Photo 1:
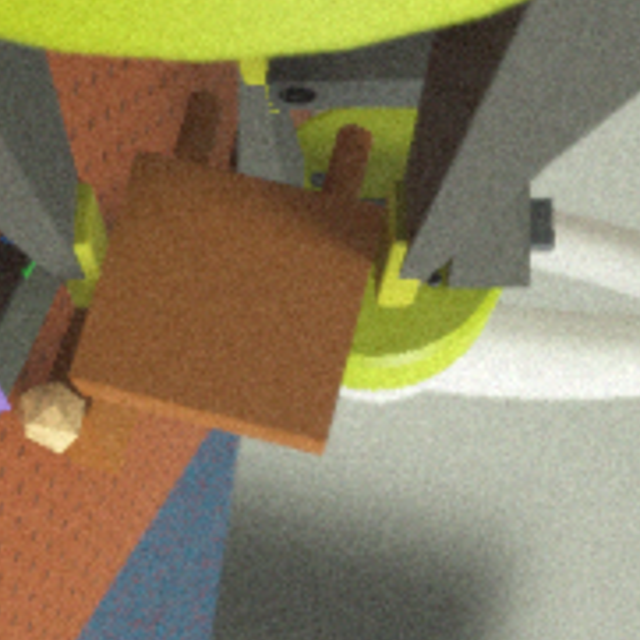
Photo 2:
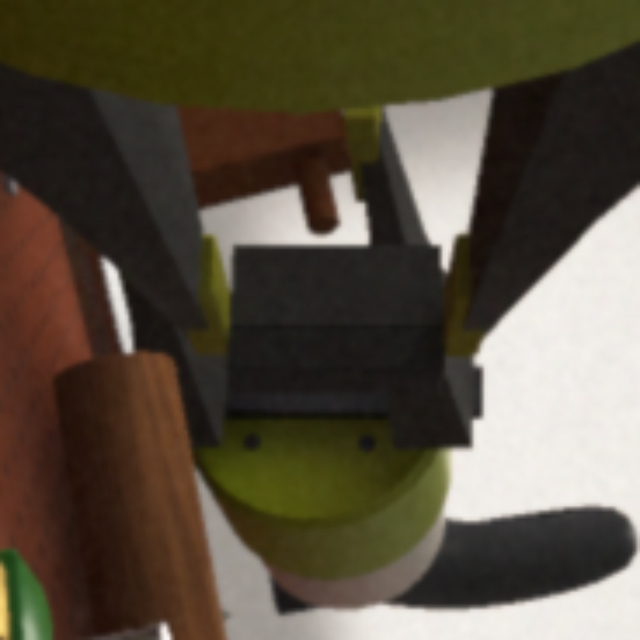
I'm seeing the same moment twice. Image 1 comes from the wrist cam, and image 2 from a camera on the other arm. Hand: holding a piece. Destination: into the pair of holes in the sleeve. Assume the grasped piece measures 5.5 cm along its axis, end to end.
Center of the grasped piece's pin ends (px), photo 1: (281, 114)
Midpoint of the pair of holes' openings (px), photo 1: (372, 94)
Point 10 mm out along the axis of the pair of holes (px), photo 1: (371, 147)
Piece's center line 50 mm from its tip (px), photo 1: (206, 389)
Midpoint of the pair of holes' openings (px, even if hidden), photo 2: (336, 259)
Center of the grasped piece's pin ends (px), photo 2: (256, 245)
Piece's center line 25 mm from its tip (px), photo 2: (234, 136)
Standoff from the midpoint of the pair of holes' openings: 6.5 mm
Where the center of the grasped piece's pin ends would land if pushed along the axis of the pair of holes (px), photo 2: (255, 275)
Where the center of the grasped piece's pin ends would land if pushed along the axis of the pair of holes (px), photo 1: (283, 79)
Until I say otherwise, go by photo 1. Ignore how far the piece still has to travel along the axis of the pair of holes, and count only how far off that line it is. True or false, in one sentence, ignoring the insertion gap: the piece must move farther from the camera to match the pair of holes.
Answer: True, it must move farther from the camera.
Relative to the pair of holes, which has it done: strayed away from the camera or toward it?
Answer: toward
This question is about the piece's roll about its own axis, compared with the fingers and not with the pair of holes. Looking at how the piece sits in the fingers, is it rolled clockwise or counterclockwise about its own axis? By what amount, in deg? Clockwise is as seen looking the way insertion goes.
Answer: Counterclockwise, 0.5 deg
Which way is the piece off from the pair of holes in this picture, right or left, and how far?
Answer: Left, 15.6 mm
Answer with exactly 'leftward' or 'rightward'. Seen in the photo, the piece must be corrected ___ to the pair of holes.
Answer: rightward
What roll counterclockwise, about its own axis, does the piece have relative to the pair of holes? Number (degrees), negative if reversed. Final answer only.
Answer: -5.4
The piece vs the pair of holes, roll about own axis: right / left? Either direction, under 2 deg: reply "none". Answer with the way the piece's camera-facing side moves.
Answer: Right
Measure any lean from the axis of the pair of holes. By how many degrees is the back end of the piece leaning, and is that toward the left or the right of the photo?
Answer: 12.3°, toward the left.
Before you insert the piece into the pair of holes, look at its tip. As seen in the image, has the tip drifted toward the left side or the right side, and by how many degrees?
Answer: The right side, 12.3 degrees
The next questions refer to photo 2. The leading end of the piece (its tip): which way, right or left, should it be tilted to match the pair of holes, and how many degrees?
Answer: Left, 12.2°
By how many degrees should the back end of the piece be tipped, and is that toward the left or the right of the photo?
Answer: 12.2°, toward the right.
